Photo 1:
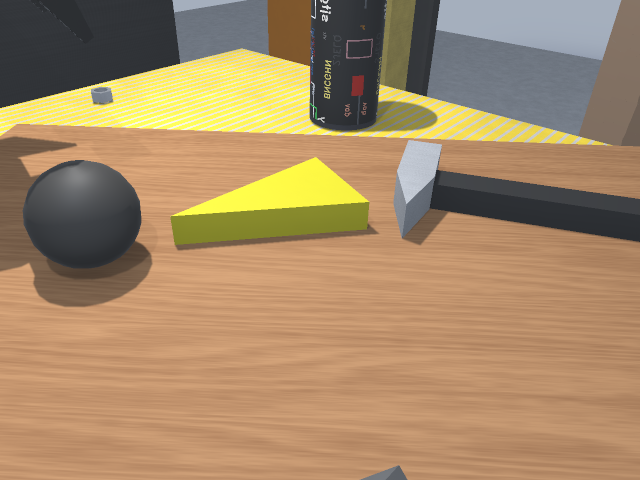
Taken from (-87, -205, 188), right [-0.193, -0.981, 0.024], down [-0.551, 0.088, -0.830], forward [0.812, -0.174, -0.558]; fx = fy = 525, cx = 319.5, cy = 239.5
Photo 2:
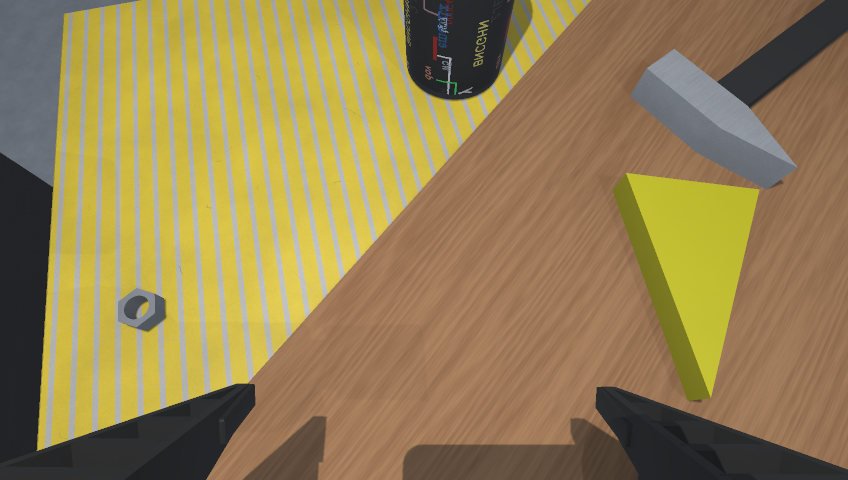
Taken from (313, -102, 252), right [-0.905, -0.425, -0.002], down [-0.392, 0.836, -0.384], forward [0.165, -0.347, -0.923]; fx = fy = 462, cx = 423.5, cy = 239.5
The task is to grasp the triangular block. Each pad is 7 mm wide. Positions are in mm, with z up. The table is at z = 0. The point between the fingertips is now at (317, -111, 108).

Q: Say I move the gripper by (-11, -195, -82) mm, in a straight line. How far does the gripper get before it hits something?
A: All the way

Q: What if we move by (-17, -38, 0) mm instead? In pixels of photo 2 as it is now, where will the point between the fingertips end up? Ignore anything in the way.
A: (524, 305)
